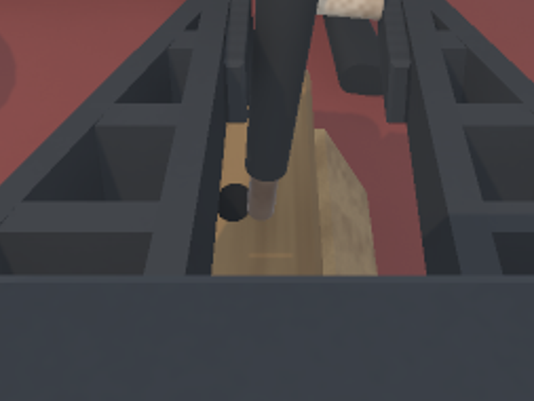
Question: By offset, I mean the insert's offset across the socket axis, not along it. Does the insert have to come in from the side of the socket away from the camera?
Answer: No

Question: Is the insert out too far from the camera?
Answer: No

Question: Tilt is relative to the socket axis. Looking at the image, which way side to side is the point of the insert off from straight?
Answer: Left

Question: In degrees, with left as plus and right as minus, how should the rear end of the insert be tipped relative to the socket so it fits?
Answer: +6°

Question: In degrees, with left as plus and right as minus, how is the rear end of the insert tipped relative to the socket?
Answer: -6°

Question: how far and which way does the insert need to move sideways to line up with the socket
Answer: 4 mm left

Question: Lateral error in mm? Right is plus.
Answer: 4 mm

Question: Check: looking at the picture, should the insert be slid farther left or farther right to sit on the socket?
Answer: Farther left
